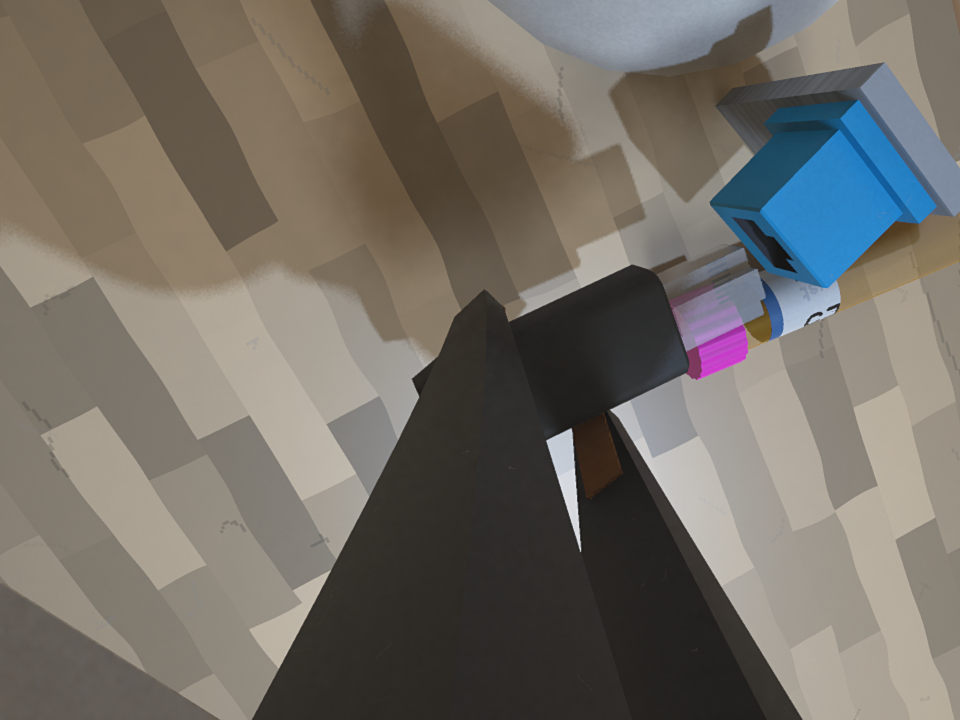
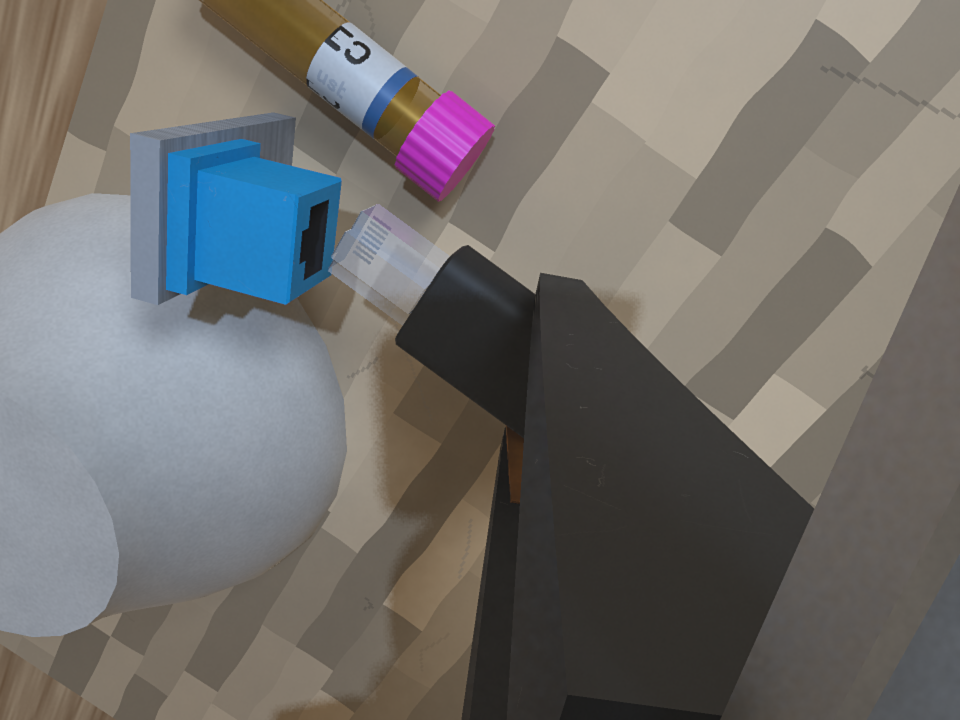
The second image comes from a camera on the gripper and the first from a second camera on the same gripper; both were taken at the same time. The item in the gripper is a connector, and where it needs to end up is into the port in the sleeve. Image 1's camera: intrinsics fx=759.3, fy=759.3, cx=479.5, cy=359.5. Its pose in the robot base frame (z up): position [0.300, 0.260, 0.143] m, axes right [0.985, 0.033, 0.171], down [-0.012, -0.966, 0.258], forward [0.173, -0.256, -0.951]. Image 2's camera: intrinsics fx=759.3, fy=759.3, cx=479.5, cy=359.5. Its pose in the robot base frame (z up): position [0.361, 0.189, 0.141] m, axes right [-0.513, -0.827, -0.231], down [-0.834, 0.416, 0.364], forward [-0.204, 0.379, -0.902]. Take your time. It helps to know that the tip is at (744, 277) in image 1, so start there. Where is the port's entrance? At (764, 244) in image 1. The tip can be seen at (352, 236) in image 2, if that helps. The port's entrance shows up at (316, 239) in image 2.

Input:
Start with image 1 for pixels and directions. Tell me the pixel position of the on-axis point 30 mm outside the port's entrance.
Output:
(631, 379)

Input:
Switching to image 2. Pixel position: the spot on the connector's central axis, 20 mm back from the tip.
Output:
(454, 311)

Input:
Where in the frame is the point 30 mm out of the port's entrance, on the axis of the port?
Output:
(497, 286)

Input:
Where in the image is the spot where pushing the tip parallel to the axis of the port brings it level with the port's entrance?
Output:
(318, 228)

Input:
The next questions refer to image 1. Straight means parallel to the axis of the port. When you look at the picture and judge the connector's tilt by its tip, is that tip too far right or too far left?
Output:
The tip is too far right.

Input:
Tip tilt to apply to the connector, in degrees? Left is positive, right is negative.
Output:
+19°

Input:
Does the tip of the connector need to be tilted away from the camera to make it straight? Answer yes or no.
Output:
no

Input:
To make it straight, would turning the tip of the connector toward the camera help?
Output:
Yes

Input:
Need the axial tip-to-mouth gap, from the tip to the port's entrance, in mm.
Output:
6

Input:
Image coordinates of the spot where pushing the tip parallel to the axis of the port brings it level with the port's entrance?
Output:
(769, 252)

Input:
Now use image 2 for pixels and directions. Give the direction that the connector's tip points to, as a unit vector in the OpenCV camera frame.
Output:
[-0.81, -0.59, 0.00]

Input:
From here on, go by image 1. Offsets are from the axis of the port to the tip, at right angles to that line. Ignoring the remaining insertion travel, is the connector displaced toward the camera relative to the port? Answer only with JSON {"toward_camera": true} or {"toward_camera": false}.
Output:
{"toward_camera": false}

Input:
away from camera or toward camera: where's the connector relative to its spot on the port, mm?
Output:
away from camera, 1 mm

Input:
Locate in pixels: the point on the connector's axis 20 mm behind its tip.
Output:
(634, 330)
